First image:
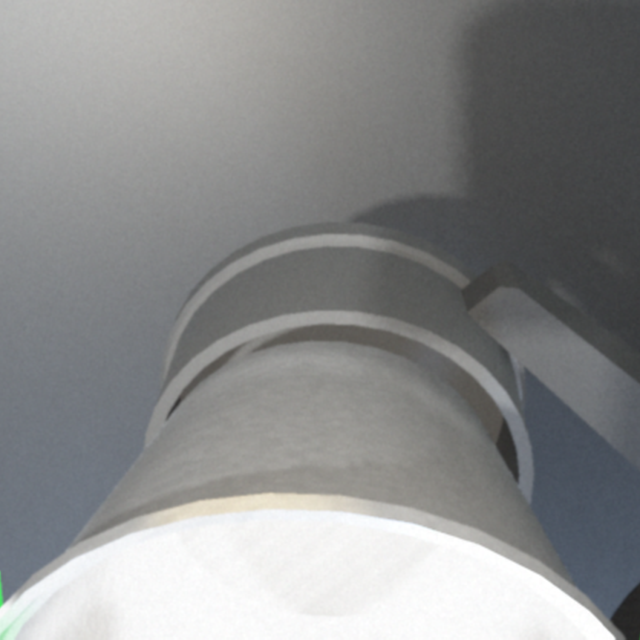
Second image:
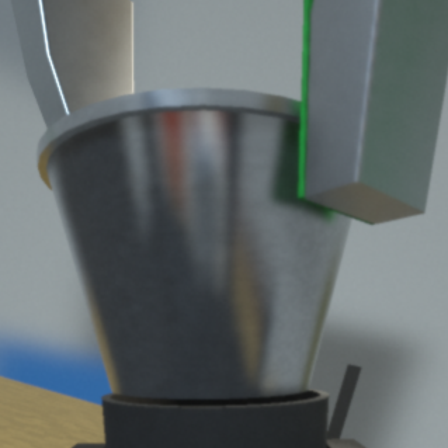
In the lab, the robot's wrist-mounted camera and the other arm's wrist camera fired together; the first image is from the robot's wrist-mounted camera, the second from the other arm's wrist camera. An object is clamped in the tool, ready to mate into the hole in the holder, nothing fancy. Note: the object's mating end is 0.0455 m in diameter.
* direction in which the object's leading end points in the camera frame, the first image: [0.05, -0.43, 0.90]

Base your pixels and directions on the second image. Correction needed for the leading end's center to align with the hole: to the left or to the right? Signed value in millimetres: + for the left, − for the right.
-1.1
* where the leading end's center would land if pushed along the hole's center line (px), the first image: [326, 483]

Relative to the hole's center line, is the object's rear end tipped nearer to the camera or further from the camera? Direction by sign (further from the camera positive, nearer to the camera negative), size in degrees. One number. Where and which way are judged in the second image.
0

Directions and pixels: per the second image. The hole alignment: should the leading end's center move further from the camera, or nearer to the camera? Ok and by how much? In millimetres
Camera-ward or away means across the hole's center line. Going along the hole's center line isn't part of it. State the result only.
nearer, 0.6 mm

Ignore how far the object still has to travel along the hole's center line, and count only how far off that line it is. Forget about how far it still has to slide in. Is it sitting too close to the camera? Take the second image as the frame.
No
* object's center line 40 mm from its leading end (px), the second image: [207, 197]
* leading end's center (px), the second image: [211, 388]
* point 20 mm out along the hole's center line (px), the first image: [329, 591]
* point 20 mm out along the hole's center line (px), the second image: [214, 303]
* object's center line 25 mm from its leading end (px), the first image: [316, 635]
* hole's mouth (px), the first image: [336, 481]
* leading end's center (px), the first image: [326, 489]
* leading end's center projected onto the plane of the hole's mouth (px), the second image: [211, 393]
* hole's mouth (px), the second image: [215, 393]
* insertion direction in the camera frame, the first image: [0.05, -0.43, 0.90]

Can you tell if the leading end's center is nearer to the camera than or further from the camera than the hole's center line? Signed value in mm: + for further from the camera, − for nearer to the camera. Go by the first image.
0.4
